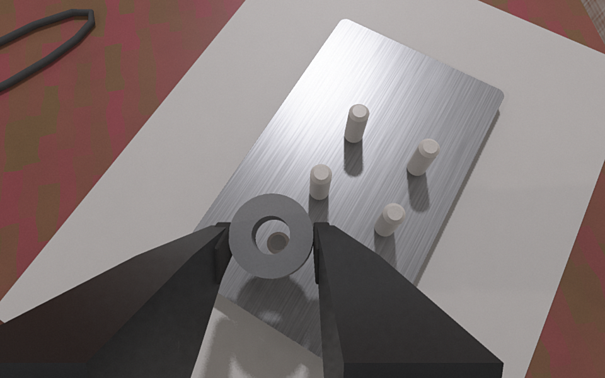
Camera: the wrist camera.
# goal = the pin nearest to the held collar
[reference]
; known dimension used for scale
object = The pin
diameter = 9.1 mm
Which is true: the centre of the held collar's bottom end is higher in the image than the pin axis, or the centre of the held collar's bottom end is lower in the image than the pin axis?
higher
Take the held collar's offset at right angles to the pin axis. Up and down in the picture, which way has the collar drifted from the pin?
Up
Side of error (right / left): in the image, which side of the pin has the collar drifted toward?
Left
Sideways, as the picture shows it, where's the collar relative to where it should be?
Too far left
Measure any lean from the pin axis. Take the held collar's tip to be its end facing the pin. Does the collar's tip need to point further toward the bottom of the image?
Yes
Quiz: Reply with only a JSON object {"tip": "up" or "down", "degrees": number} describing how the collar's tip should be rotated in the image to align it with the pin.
{"tip": "down", "degrees": 6.1}
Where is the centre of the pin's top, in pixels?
(278, 242)
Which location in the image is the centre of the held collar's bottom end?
(273, 237)
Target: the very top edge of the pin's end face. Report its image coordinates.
(278, 234)
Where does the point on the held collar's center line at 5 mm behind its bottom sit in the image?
(272, 236)
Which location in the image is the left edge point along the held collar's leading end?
(234, 238)
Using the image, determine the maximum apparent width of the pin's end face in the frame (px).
16
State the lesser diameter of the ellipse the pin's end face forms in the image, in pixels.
15
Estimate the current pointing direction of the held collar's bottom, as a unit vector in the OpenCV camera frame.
[0.05, 0.23, 0.97]
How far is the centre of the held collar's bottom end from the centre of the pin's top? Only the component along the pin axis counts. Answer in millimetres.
Hard to tell from nearly end-on: about 0 to 16 mm. A look from the side would settle it.
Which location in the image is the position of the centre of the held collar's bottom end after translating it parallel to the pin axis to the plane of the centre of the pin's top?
(274, 240)
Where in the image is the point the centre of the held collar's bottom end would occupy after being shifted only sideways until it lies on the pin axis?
(277, 240)
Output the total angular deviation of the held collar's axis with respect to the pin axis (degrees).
6.8
